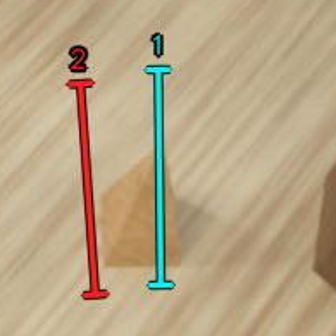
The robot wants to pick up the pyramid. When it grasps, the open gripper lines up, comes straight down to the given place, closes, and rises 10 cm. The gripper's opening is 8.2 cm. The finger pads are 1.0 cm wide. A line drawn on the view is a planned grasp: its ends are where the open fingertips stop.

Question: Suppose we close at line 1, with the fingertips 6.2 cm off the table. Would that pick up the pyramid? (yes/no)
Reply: yes
